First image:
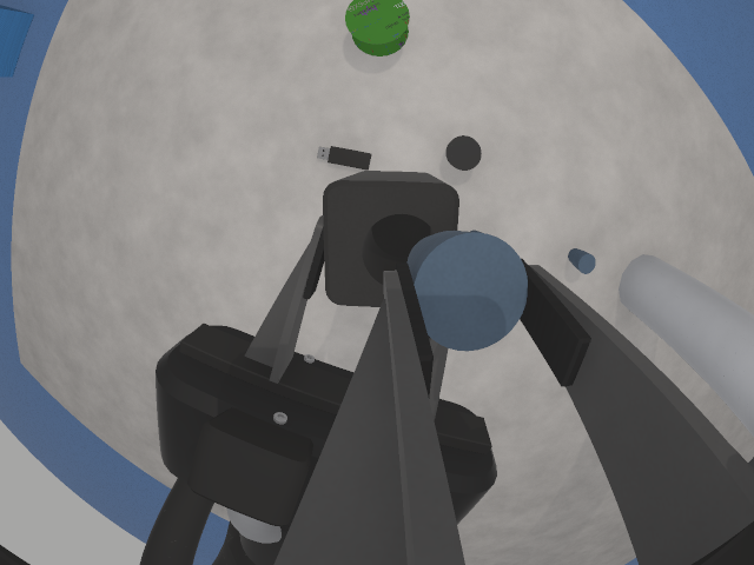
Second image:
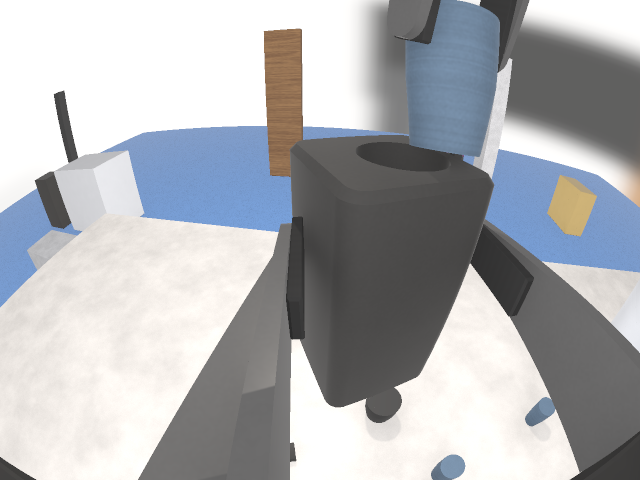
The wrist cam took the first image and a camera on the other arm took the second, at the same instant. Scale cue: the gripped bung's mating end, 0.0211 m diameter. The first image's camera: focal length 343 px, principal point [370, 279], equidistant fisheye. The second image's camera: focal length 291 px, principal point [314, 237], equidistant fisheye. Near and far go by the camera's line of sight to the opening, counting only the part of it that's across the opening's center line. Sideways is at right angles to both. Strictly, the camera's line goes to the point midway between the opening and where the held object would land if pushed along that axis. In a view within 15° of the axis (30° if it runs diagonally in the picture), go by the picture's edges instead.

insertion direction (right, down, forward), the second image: [0.00, 0.84, 0.55]
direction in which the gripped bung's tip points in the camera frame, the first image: [-0.02, -0.20, 0.98]
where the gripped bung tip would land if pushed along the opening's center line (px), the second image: [443, 156]
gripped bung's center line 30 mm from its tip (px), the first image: [470, 291]
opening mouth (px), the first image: [401, 252]
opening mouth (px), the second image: [403, 154]
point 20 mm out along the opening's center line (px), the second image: [411, 64]
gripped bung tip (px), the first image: [437, 265]
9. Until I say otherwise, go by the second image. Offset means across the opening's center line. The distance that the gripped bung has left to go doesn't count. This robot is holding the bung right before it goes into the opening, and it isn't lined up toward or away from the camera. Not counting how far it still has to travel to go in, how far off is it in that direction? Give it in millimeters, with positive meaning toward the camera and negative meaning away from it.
-5 mm
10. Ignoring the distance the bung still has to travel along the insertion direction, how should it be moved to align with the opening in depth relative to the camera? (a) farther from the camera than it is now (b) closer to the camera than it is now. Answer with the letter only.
b
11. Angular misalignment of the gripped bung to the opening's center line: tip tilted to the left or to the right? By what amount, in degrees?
right, 2°
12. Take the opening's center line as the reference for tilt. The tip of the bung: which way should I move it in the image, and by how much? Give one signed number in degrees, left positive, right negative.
2°
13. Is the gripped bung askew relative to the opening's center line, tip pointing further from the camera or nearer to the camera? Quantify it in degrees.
nearer, 10°
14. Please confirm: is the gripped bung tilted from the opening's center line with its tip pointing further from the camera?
no
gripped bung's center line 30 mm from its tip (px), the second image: [452, 26]
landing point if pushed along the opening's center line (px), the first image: [436, 263]
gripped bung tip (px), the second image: [444, 149]
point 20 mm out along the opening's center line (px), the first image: [401, 277]
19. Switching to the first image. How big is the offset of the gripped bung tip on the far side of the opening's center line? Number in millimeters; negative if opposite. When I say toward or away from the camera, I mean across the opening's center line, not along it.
5
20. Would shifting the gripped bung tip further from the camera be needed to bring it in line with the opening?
no
